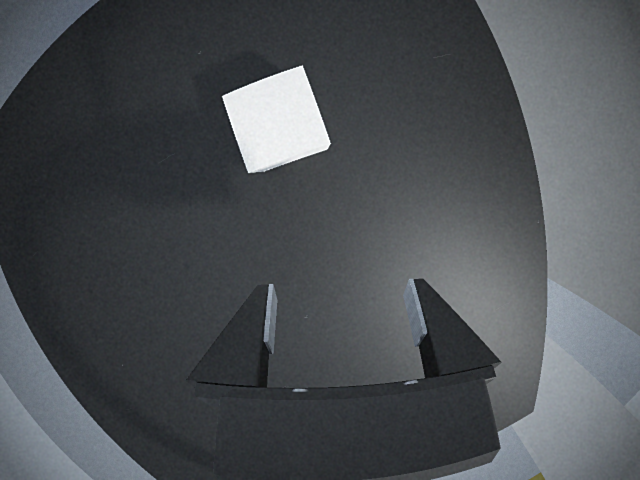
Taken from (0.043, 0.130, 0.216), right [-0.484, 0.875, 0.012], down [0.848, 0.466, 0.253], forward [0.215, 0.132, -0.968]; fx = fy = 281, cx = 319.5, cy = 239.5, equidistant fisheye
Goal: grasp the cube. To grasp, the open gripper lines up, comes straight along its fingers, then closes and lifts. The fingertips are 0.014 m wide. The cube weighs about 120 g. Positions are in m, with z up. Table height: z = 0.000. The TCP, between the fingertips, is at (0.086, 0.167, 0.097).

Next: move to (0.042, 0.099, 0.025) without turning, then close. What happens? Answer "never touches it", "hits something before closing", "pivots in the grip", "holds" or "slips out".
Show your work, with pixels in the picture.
Open fingertips: (233, 148) and (323, 143)
Their height above the table: 0.025 m
Way in: a finger hits the cube at (325, 145).
Answer: hits something before closing
